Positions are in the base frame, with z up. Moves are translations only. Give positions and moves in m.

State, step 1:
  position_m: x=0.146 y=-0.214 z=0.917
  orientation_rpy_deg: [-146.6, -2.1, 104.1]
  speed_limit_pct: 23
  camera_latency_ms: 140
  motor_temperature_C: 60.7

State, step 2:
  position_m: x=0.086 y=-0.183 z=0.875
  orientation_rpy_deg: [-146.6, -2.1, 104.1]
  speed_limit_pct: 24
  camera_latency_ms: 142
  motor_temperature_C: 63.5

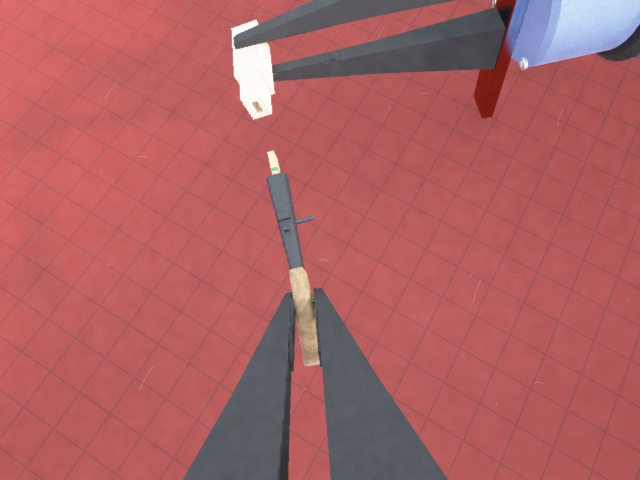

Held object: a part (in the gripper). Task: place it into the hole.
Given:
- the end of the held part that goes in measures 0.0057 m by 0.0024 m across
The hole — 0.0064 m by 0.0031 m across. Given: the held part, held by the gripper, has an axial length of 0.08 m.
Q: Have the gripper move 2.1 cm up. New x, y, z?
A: x=0.086 y=-0.183 z=0.896

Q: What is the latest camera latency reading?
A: 142 ms

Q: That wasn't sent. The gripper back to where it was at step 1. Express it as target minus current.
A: x=0.060 y=-0.031 z=0.042
